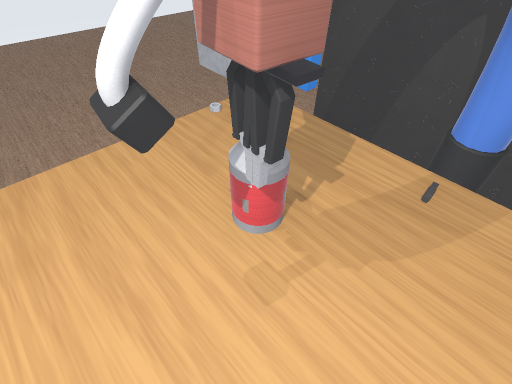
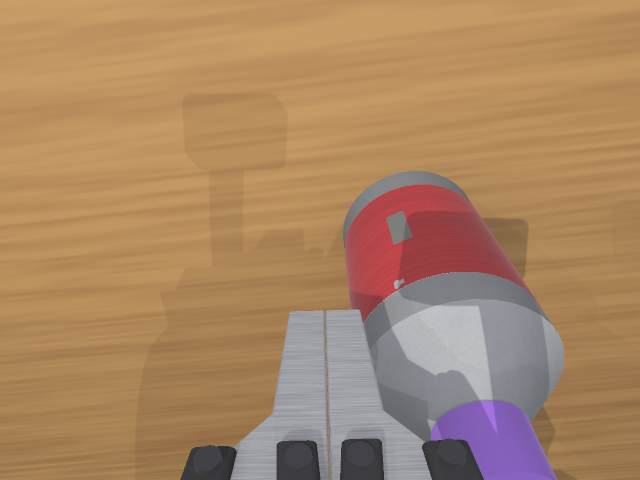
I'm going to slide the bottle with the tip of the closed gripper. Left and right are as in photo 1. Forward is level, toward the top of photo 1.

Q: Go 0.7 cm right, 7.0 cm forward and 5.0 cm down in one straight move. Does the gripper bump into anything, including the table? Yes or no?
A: Yes
